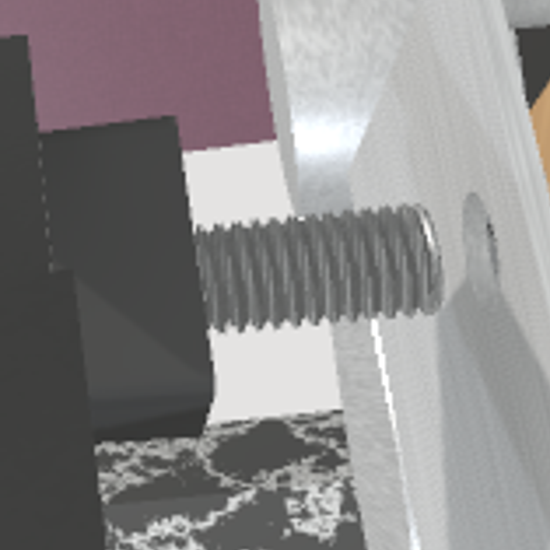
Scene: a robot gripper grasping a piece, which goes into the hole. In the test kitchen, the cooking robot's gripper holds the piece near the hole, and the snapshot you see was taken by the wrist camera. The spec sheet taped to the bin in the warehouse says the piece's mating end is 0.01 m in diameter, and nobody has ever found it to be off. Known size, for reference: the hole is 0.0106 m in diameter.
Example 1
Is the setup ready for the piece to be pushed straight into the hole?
Yes. It's lined up and straight, so push it straight in.
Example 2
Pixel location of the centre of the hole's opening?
[480, 253]
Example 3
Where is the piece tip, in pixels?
[428, 258]
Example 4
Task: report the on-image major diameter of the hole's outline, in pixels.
124 px
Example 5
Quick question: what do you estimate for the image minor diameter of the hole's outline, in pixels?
32 px
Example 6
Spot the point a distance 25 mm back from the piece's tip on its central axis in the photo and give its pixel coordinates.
[138, 286]
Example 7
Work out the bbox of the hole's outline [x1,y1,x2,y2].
[462, 191, 499, 314]
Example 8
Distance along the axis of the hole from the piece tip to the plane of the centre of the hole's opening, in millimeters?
4.4 mm
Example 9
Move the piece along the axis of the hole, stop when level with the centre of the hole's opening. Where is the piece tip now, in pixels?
[480, 253]
